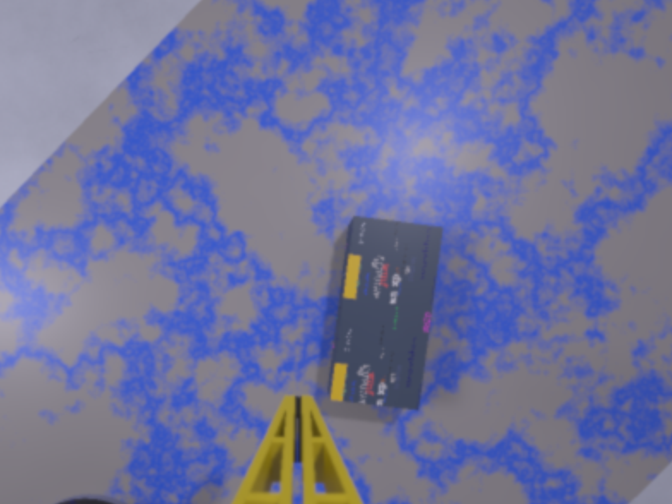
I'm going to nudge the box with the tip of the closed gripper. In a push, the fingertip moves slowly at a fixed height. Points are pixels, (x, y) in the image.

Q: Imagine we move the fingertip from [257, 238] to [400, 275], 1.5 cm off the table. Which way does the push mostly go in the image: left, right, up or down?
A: right

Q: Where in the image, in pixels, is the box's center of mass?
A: [382, 313]

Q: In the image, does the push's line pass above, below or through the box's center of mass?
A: Above it

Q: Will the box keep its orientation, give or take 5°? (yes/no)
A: no
